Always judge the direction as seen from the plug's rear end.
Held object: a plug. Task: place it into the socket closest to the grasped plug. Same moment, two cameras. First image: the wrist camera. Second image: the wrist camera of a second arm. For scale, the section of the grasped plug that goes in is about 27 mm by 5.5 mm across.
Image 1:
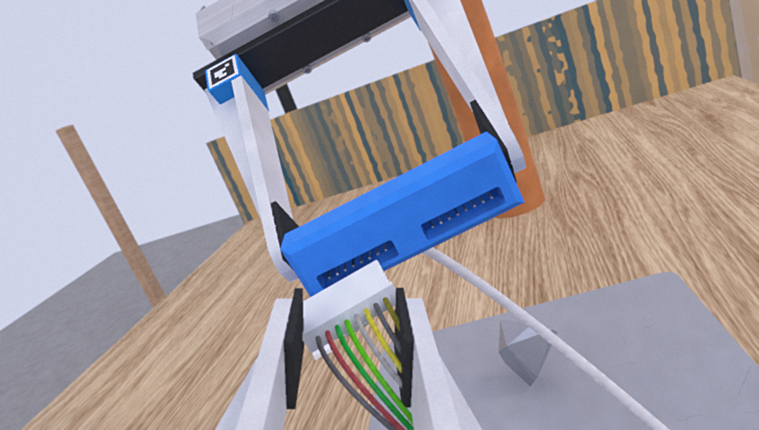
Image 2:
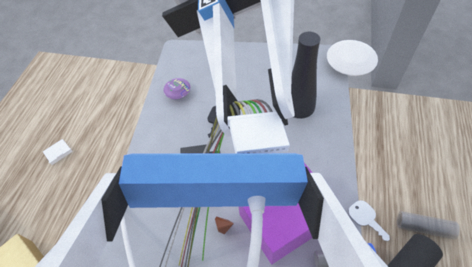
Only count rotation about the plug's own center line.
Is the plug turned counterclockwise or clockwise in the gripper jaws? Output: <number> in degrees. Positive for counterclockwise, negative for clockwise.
28.9
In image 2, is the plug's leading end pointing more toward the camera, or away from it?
Toward
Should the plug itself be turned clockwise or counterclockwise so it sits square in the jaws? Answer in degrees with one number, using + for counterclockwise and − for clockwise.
-28.9
